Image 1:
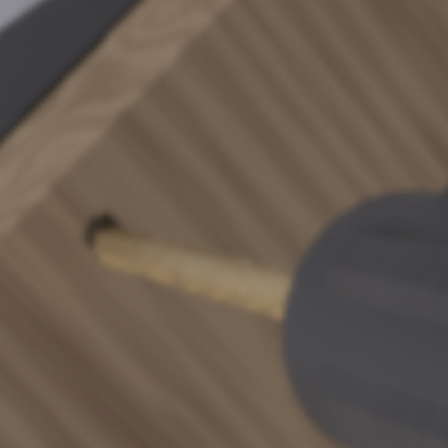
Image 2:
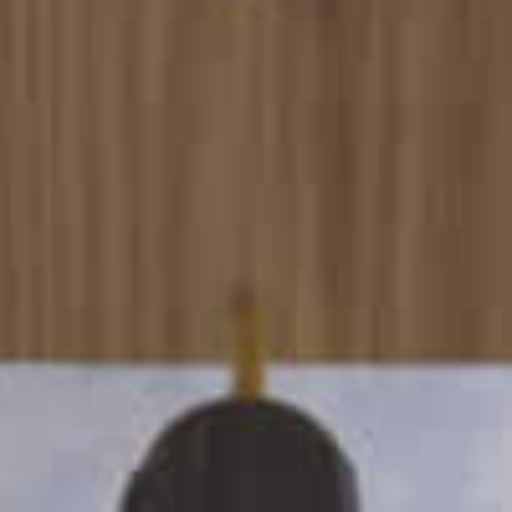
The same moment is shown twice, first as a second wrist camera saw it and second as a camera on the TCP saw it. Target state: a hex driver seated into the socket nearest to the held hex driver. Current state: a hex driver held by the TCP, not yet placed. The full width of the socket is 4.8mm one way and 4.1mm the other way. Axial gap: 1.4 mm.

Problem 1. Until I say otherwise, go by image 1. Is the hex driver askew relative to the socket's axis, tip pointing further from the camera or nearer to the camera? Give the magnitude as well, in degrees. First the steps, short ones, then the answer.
Tip at [110, 246]
50 mm back along its center line: [299, 298]
If it were straight, that would be at [357, 335]
The difference has a component of 63.7 px nearer to the camera
At about 9.72 px/mm, that's 63.7 / 9.72 = 6.6 mm
Its rear end leans asin(6.6 / 50) = 8° that way, so its tip points further from the camera
So: further, 8°

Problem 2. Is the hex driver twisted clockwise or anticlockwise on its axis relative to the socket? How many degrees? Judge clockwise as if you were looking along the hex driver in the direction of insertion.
Can't tell exactly from this view: probably between 21° clockwise and 9° anticlockwise. I'd look again from closer, or from another side.

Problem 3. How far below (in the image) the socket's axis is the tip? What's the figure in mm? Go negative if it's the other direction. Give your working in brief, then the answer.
Tip at [110, 246], socket at [104, 234]
Gap along the axis ≈ 1.4 mm
Pushed straight in, it lands at [104, 244]
Its miss has a component of 9.4 px toward the bottom of the picture
Scale that way ≈ 9.26 px/mm
Offset = 9.4 / 9.26 = 1.0 mm
So: 1.0

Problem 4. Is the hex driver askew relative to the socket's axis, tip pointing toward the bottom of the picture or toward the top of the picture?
down

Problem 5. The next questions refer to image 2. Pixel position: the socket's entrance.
[247, 307]

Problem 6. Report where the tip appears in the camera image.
[252, 303]

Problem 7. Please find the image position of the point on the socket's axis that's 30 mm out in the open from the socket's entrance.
[235, 343]

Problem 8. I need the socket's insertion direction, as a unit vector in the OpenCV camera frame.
[0.04, -0.14, 0.99]

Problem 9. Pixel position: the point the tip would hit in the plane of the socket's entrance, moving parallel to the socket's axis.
[252, 302]

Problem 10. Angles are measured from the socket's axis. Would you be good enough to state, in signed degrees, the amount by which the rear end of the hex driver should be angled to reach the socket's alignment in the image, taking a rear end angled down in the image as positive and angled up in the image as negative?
-7°

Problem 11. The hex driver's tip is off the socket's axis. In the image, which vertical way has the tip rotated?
Up

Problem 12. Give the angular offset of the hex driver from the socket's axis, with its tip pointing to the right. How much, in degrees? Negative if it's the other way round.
-2
